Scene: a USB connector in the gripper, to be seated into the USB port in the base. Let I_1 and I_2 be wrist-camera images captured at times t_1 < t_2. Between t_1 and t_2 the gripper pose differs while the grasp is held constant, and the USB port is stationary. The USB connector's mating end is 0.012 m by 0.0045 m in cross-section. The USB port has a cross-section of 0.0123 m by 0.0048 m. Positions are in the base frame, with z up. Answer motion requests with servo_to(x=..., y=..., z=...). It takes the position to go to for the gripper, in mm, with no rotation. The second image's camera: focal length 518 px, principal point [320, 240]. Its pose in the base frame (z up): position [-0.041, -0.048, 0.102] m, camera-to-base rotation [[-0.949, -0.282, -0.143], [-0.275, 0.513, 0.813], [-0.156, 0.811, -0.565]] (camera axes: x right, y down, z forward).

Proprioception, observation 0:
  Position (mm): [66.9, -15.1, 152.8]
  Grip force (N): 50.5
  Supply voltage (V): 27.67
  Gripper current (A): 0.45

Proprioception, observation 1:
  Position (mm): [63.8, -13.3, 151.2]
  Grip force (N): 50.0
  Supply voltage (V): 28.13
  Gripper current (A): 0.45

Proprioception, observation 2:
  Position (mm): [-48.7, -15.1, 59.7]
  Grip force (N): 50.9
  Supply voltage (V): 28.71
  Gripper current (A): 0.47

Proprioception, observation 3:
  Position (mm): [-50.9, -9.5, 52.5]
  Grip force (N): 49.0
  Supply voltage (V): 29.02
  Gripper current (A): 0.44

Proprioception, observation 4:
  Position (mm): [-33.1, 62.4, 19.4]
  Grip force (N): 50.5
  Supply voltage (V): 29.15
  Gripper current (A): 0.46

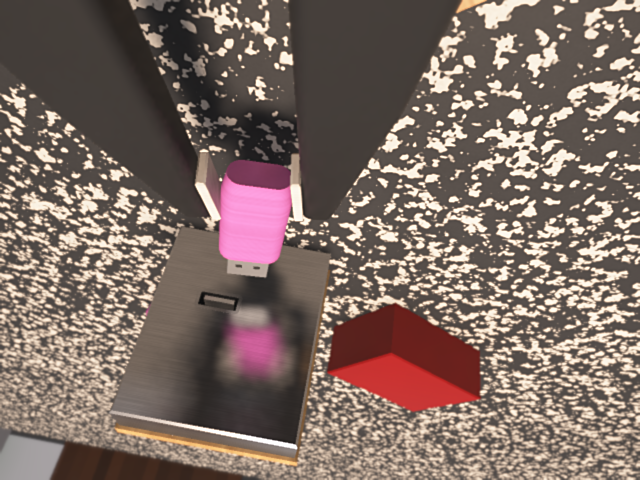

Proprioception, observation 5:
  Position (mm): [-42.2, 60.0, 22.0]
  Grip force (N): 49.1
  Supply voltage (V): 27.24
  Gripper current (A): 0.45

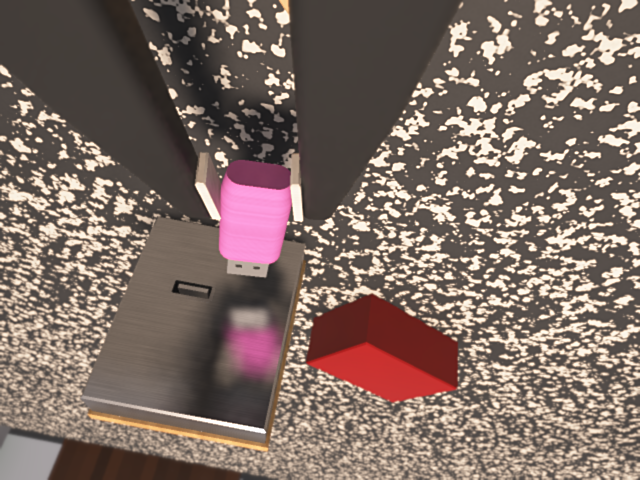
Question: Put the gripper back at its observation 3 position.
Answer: servo_to(x=-50.9, y=-9.5, z=52.5)

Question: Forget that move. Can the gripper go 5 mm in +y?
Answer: servo_to(x=-42.2, y=65.0, z=22.0)
